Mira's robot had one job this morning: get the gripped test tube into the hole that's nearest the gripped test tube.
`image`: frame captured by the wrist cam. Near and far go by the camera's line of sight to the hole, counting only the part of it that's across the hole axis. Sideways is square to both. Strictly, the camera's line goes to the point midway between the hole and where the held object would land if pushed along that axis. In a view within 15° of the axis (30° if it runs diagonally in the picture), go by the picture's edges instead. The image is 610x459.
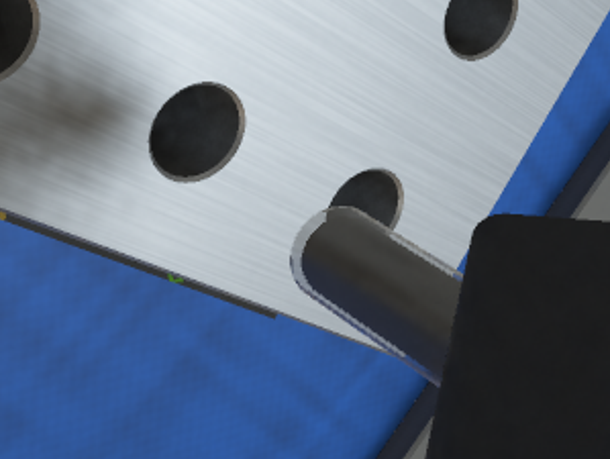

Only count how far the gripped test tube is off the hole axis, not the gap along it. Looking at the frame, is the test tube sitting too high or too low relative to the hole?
Too low
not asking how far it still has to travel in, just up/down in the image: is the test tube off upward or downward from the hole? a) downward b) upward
a
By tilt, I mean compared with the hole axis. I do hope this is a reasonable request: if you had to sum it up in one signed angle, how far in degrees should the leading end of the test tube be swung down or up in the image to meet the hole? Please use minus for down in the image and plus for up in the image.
+2°
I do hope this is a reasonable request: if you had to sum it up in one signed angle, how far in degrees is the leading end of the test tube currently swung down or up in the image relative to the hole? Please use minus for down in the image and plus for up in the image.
-2°
